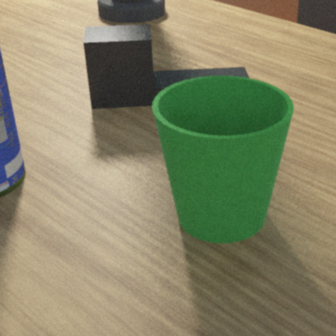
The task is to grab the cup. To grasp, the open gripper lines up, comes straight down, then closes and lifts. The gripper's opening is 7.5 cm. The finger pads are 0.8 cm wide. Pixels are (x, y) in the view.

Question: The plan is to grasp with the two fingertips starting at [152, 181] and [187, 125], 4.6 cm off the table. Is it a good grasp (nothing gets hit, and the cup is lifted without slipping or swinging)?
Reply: No
